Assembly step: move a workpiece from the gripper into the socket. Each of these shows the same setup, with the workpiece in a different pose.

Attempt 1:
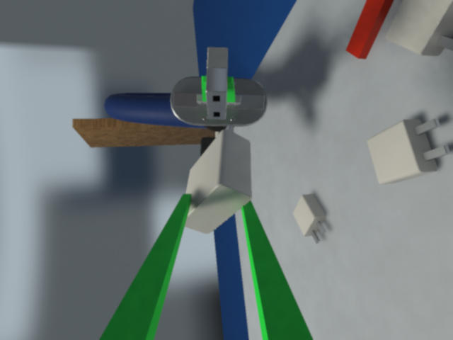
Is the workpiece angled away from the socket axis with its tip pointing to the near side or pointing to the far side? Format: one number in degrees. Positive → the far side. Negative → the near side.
25
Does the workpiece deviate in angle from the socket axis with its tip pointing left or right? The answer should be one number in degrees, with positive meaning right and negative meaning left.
3
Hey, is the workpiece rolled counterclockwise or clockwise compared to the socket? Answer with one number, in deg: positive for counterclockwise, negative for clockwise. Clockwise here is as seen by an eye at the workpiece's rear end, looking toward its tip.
-30
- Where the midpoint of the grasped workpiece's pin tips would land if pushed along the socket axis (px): [221, 102]

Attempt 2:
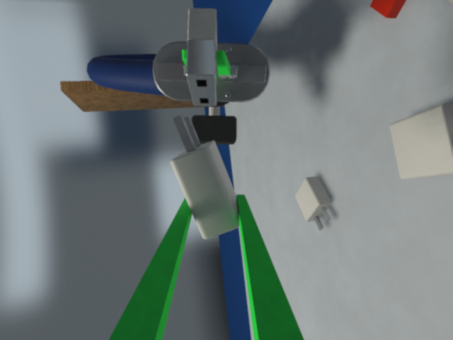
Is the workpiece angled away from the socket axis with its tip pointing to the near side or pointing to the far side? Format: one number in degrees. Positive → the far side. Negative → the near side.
-16
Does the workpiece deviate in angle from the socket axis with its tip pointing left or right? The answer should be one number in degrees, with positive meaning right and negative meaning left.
-24
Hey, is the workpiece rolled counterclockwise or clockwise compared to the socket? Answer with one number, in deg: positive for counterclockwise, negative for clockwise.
6
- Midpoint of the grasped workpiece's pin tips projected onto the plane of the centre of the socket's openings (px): [183, 87]

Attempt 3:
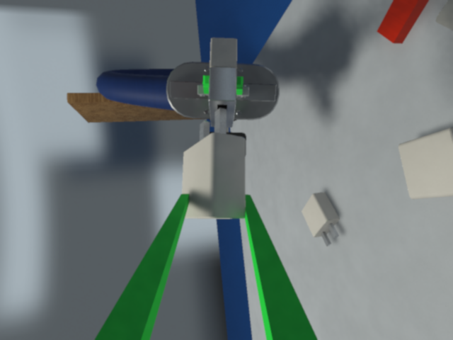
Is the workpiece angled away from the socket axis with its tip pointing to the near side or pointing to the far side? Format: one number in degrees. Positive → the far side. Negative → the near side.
0
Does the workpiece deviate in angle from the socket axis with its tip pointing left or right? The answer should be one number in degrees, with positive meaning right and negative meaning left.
-1
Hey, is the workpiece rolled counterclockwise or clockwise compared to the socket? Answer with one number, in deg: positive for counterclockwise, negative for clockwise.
-27
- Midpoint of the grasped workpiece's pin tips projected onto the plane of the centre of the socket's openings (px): [212, 116]

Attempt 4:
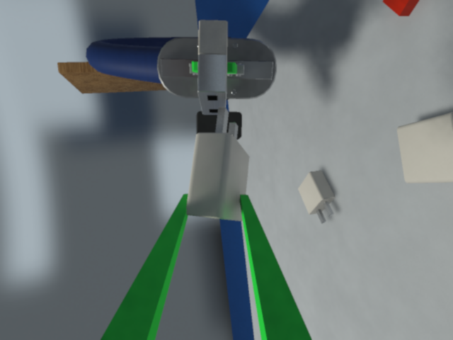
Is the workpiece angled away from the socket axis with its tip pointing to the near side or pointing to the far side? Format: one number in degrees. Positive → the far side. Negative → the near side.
6
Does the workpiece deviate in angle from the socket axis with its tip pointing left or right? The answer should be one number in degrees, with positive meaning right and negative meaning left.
6
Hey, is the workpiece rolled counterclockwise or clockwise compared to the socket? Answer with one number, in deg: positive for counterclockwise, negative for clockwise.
18
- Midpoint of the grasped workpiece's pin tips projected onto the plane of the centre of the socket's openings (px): [229, 109]

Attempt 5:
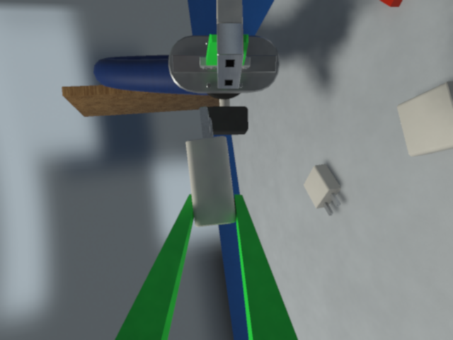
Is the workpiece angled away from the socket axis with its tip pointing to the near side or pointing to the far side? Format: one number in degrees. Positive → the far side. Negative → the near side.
-6
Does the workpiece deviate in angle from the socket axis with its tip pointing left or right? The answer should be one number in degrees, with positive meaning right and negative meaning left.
-6
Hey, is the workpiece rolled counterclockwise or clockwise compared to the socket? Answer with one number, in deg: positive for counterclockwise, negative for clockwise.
3
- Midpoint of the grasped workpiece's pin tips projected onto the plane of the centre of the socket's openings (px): [205, 67]

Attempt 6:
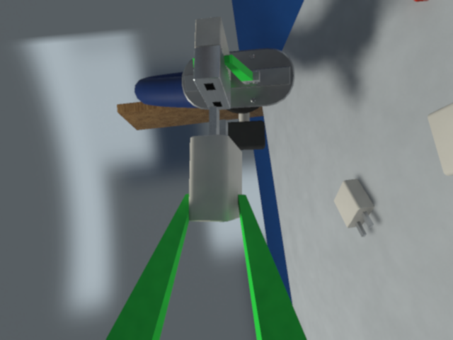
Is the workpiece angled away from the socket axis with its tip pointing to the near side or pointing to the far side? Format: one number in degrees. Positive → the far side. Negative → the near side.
-4
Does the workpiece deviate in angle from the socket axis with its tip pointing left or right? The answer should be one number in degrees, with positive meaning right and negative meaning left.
-1
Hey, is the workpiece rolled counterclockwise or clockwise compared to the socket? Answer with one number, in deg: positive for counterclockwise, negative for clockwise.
3
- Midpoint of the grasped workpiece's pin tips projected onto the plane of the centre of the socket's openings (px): [219, 95]

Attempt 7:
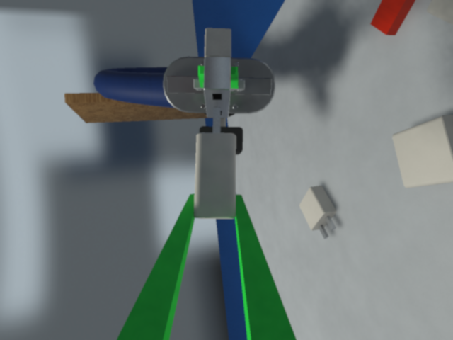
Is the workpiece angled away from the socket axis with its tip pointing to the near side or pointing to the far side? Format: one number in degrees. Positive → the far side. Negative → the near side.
0
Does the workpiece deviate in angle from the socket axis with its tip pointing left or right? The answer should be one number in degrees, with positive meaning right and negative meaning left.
0
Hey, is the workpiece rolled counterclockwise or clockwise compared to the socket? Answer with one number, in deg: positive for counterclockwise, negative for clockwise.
0
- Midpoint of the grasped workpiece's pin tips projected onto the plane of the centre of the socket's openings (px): [217, 105]

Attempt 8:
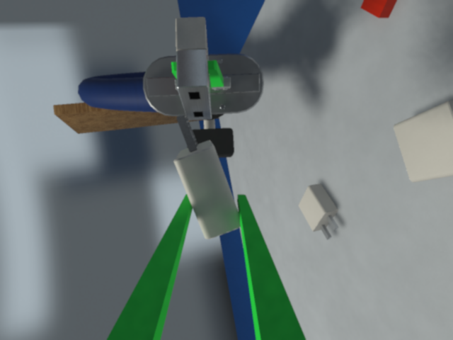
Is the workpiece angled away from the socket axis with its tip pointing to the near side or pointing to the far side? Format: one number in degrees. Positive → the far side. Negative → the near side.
-21
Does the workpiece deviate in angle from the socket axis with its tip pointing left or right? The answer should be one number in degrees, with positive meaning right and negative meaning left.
-19
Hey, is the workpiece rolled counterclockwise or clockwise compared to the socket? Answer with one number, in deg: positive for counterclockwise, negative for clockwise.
0
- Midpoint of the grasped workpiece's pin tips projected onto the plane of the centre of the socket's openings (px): [181, 106]
